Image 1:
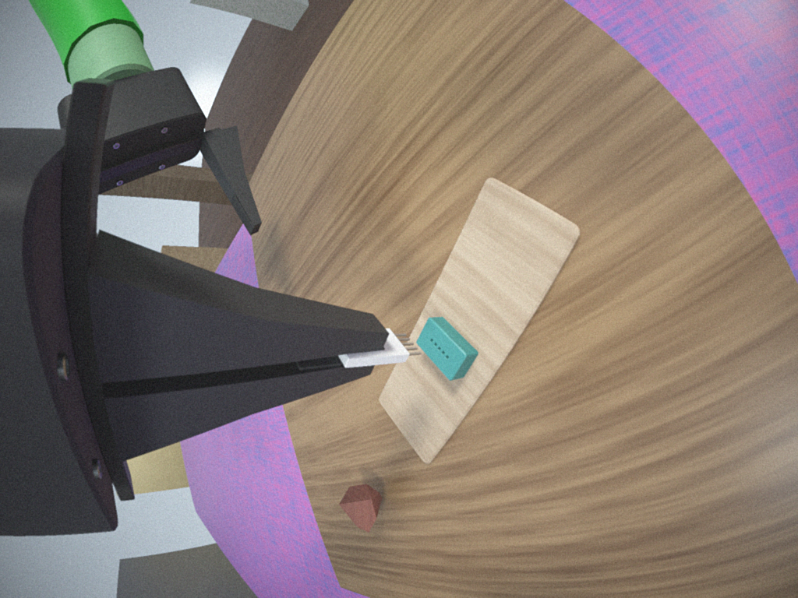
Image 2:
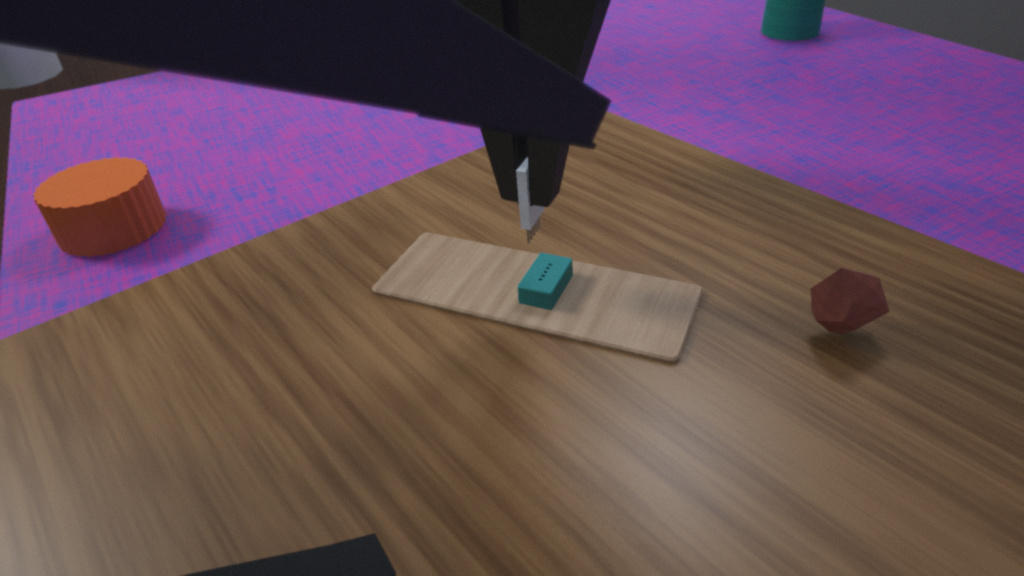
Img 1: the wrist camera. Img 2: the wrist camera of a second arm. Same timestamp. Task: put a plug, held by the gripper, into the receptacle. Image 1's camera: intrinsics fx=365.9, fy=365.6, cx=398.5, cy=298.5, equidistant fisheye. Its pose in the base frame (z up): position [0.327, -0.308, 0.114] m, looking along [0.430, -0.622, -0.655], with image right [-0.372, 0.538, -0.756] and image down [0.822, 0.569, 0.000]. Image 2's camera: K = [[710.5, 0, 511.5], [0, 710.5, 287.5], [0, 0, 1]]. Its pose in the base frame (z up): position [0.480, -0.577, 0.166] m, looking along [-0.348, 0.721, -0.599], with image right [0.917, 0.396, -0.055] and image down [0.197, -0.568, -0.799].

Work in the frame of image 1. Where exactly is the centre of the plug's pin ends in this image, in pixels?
(413, 343)

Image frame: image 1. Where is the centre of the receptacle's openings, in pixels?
(439, 348)

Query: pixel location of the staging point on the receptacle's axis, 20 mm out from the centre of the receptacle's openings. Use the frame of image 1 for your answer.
(400, 353)

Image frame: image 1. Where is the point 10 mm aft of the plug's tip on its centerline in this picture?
(390, 345)

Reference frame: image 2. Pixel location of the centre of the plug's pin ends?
(534, 235)

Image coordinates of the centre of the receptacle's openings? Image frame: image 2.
(545, 271)

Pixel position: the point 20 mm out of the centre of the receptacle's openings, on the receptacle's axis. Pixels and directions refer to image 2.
(544, 226)

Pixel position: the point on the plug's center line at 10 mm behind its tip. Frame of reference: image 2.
(532, 212)

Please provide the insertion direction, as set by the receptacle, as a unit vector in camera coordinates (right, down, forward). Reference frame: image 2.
[0.06, 0.80, 0.60]

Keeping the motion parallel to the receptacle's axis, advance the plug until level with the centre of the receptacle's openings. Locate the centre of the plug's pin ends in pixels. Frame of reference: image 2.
(535, 270)

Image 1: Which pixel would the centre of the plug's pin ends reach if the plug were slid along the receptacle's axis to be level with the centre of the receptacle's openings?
(442, 340)

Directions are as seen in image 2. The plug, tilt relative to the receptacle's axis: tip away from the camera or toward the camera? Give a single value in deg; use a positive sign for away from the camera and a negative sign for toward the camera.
+2

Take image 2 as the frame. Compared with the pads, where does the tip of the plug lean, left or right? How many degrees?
0°

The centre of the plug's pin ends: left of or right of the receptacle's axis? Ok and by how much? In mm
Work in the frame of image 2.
Left, 4 mm

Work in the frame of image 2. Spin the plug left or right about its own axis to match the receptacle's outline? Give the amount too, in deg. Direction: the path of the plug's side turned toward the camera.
0°

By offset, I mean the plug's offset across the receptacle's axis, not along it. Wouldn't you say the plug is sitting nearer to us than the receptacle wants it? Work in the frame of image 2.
No

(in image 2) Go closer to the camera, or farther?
Closer.

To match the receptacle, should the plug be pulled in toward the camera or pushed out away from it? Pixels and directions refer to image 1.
Pushed out

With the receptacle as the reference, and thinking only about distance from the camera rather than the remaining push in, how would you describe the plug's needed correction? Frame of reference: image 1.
Further from the camera

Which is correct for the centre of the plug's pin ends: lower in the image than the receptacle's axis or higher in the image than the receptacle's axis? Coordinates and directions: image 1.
Higher

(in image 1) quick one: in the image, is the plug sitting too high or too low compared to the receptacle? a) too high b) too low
a

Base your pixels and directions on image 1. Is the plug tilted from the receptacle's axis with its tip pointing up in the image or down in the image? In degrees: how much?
Down, 2°
